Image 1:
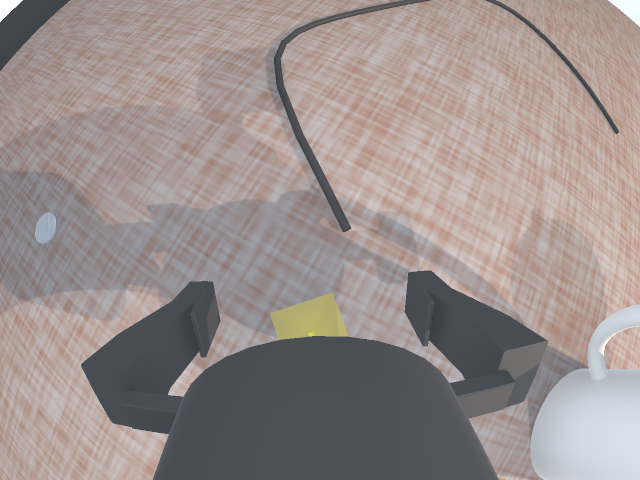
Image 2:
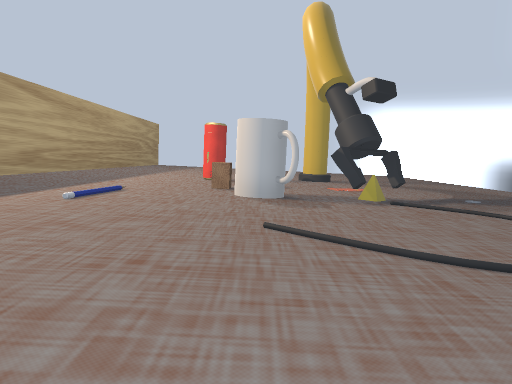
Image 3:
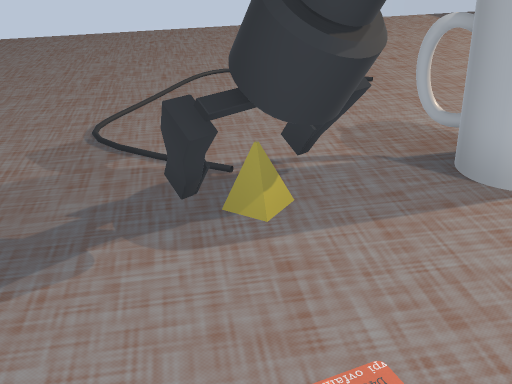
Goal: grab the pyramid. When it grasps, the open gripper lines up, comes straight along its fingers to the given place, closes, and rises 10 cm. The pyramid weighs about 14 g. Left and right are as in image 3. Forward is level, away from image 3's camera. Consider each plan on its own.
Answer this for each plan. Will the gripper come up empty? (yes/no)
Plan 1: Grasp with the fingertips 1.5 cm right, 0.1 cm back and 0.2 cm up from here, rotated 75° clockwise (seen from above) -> no
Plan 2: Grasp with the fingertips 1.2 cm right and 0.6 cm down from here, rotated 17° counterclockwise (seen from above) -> no
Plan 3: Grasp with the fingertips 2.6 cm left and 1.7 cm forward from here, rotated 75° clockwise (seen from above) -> yes
